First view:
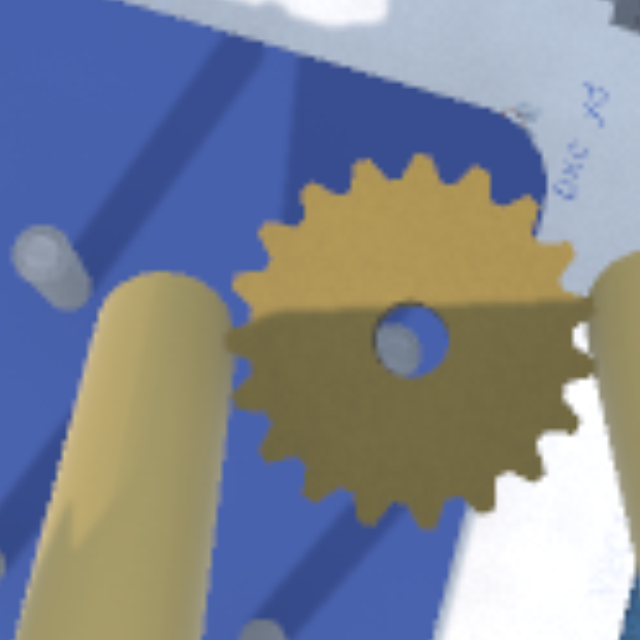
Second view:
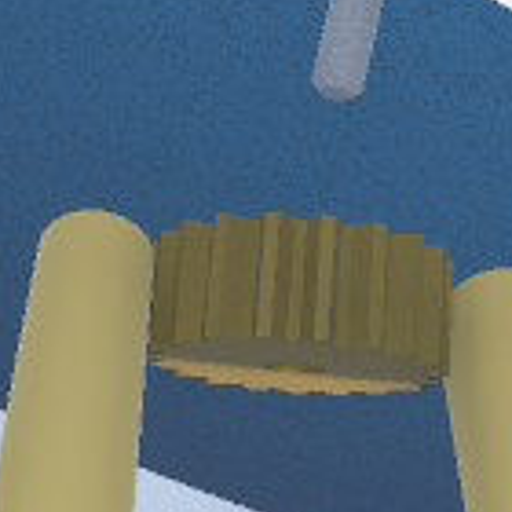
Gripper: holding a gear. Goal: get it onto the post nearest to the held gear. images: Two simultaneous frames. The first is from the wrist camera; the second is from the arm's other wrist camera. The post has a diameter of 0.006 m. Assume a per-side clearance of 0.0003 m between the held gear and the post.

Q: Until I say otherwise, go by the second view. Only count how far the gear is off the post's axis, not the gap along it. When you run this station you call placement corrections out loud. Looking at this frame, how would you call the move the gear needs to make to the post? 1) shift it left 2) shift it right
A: 1

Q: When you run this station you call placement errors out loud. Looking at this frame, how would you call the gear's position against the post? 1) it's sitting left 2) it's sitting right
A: 2

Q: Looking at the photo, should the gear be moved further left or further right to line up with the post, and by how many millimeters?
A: Further left, 0.8 mm

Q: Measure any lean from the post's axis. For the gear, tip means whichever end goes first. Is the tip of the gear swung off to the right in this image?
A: No.

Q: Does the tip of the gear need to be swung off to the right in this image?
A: Yes.
